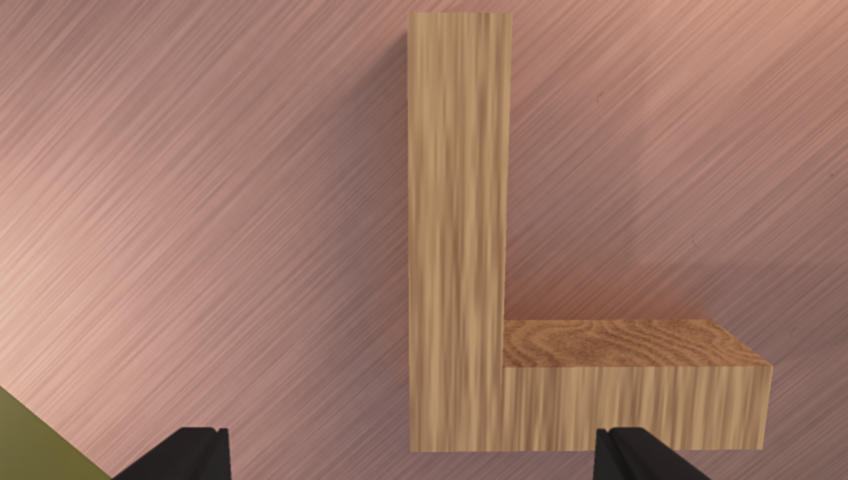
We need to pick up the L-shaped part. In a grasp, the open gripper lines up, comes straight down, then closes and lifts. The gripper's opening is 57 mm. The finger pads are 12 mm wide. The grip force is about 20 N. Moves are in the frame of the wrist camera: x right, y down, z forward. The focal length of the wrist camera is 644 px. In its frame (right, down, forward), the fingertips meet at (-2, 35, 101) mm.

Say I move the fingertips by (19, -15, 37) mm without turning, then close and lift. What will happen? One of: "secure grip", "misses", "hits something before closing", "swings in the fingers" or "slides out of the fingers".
misses

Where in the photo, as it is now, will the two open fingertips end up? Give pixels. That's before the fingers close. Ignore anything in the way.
(371, 330) and (636, 331)

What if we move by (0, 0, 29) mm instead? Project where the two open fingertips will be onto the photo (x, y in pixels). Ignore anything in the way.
(274, 412) and (555, 412)

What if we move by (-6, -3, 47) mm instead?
(266, 378) and (514, 378)

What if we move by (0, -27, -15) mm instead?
(193, 297) and (620, 298)

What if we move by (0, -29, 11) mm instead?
(250, 273) and (576, 275)

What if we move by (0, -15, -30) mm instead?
(149, 420) and (664, 421)

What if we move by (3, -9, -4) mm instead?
(245, 409) and (622, 409)
